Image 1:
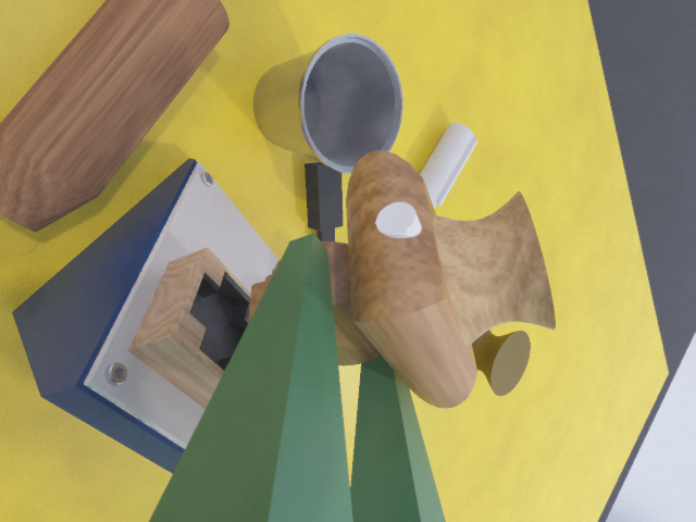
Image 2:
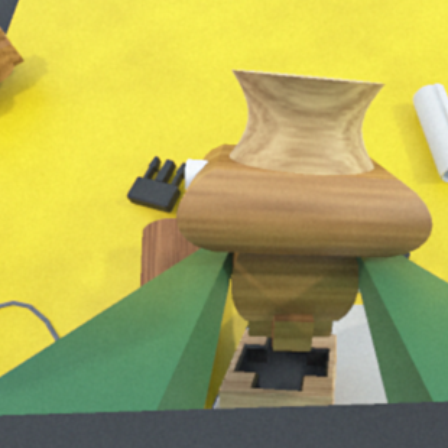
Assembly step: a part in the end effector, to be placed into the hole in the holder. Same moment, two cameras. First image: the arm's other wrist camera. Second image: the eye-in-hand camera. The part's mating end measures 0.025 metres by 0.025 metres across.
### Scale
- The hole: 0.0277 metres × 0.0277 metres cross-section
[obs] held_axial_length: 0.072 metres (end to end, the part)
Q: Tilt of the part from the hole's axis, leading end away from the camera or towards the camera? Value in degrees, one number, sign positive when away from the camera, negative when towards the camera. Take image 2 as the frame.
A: 1
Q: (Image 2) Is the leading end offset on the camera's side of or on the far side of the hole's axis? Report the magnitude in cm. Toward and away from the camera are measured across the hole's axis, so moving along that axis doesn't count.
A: 0.31 cm to the camera's side
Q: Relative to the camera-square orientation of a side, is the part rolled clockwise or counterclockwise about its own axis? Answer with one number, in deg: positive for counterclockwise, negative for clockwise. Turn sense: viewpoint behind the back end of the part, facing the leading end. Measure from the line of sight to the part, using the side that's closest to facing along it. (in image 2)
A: 7
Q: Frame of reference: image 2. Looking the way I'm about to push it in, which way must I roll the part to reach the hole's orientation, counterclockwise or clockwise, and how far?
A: Clockwise, 12°.
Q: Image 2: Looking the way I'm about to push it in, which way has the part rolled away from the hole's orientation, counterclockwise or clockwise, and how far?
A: Counterclockwise, 12°.
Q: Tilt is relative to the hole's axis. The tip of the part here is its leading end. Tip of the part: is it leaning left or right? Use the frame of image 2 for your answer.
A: Left.
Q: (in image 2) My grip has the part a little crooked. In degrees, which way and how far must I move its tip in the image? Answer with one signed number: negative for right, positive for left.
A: -5°
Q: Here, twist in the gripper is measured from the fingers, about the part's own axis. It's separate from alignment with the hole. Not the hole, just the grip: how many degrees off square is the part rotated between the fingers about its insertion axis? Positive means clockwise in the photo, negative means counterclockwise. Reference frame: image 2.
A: -5°
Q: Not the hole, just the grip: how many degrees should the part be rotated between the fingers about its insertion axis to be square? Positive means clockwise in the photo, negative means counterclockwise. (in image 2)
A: 5°
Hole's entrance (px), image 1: (229, 322)
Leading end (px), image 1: (271, 322)
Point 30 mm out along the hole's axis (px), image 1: (317, 294)
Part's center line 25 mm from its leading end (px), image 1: (353, 303)
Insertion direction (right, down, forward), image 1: [-0.89, 0.30, 0.33]
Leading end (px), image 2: (288, 327)
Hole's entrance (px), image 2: (283, 359)
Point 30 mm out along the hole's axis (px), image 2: (280, 276)
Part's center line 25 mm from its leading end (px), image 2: (294, 253)
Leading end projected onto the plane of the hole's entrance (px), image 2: (289, 365)
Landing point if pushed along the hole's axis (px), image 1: (232, 334)
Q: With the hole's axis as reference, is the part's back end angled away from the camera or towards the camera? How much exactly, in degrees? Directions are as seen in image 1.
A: 4 degrees away
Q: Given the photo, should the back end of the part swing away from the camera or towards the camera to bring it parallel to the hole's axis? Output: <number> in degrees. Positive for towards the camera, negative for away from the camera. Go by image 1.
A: 4
